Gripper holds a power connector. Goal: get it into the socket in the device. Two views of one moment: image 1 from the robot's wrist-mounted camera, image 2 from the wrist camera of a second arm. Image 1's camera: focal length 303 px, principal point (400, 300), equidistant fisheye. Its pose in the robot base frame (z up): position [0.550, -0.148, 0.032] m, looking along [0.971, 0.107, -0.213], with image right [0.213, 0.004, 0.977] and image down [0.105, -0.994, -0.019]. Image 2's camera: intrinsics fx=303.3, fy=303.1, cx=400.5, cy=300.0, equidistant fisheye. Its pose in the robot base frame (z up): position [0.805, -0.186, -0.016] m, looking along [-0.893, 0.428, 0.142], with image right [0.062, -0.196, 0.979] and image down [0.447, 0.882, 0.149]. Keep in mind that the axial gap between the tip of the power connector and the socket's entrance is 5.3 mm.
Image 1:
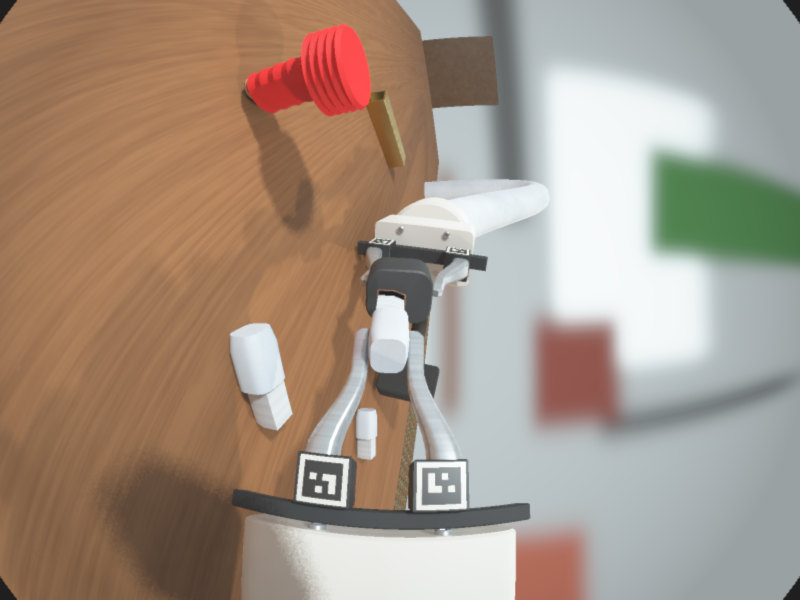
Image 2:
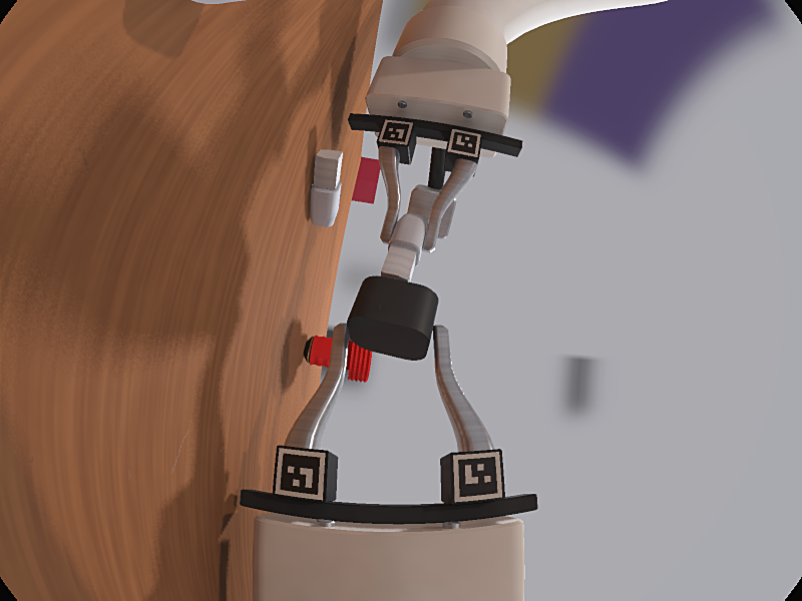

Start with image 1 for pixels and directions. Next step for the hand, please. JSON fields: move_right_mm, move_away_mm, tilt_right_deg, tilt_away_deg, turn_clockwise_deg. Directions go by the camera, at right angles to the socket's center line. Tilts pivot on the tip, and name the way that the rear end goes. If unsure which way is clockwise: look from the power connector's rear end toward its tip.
{"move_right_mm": 0.2, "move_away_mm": 0.1, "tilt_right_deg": 0, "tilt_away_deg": 0, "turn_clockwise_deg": 0}
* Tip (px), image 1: (390, 307)
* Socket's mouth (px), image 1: (391, 303)
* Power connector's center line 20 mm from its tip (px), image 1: (389, 329)
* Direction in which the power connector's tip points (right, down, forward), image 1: [0.00, -0.41, 0.91]
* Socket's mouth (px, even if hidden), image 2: (391, 293)
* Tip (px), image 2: (394, 283)
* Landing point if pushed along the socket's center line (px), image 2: (390, 293)
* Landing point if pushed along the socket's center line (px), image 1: (390, 303)
